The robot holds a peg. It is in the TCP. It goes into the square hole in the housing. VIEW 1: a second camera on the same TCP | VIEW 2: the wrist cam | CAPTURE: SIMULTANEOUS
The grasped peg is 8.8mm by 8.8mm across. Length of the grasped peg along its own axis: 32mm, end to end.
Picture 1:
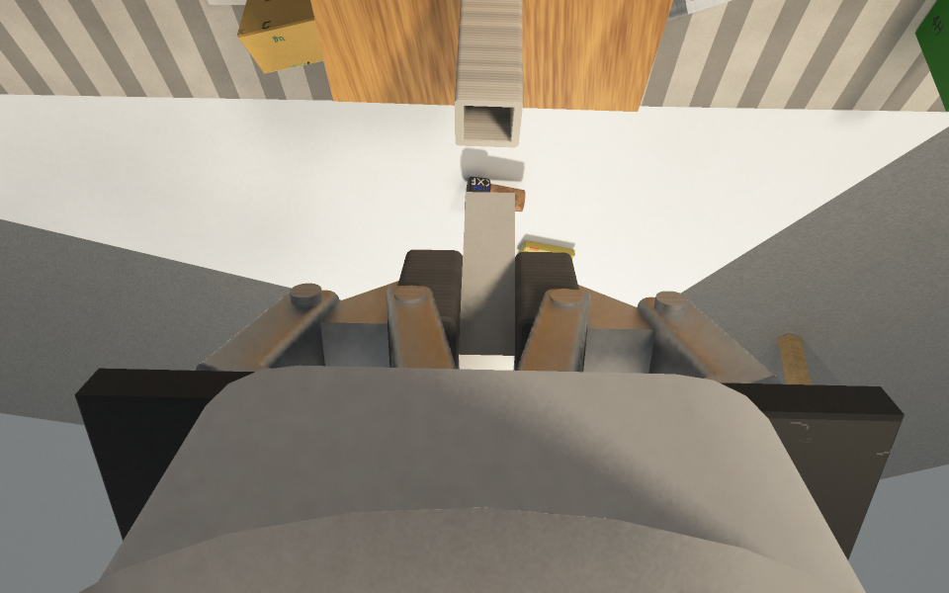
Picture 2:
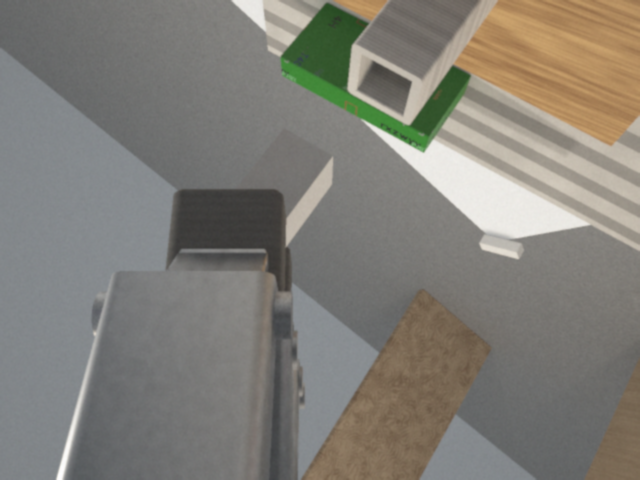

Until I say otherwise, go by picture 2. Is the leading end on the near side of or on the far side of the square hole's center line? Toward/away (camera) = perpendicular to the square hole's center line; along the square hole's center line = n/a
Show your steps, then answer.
Picture 2: leading end at (308, 157), square hole at (382, 86)
Picture 1: leading end at (489, 207), square hole at (487, 124)
Let g be the gap along the axis, d the offset away from picture 2's camera, and s the offset to the right in picture 2
s ≈ -2.5 mm
In picture 2 it looks 15.2 mm out along the axis: 0.83 g + 0.56 d + 0.01 s = 15.2
In picture 1 it looks 0.8 mm across the axis (right is positive): 0.95 d + 0.3 s = 0.8
Solving: g = 17.2 mm, d = 1.6 mm
Answer: Far side
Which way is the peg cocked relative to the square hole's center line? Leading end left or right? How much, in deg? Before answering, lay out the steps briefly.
Leading end at (308, 157)
10 mm back along its center line: (271, 205)
If it were straight, that would be at (271, 205)
The difference has a component of 0.2 px right
At about 6.68 px/mm, that's 0.2 / 6.68 = 0.0 mm
Its back end leans asin(0.0 / 10) = 0° that way
Answer: 0°
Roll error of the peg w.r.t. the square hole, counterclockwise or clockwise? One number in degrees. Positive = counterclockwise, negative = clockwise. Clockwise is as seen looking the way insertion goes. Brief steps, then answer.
Across its leading end, its midline runs from (285, 143) to (332, 170)
Matched to the square hole, that would run from (285, 143) to (332, 171)
So it's rolled about 1° counterclockwise
Answer: +1
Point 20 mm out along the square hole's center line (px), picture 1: (485, 209)
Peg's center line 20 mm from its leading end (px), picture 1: (487, 302)
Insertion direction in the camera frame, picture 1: [0.03, -0.88, 0.47]
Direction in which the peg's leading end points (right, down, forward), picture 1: [0.03, -0.88, 0.48]
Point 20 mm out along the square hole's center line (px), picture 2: (314, 176)
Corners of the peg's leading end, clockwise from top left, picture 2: (283, 128), (333, 155), (332, 184), (286, 158)
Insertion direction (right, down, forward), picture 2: [0.55, -0.77, 0.32]
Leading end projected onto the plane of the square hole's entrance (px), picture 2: (366, 81)
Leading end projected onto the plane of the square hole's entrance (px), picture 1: (491, 135)
